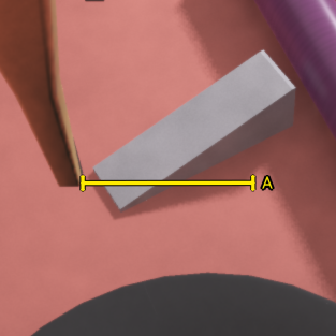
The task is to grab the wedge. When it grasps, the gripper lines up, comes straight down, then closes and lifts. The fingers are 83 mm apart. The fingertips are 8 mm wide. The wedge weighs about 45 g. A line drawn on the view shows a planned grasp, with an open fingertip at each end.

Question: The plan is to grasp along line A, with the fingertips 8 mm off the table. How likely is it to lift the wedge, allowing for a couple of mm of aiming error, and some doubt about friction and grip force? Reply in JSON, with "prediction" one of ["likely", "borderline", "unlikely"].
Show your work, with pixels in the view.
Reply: Open fingertips: (82, 183) and (253, 182)
Way in: clear.
The fingers overlap it by 3 mm from their tips.
They meet a corner or a slope.
That's too steep for friction to hold.
Answer: {"prediction": "unlikely"}
